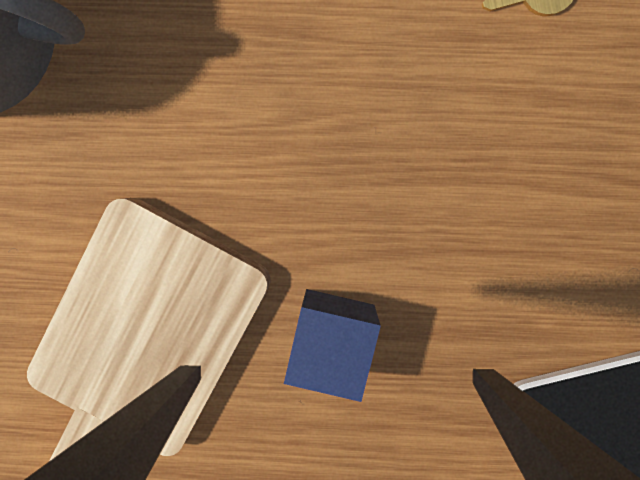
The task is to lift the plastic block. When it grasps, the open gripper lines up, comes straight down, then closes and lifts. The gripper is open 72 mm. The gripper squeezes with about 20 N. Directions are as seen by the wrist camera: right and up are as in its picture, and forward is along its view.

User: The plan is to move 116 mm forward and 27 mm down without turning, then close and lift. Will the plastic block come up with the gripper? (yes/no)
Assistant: yes
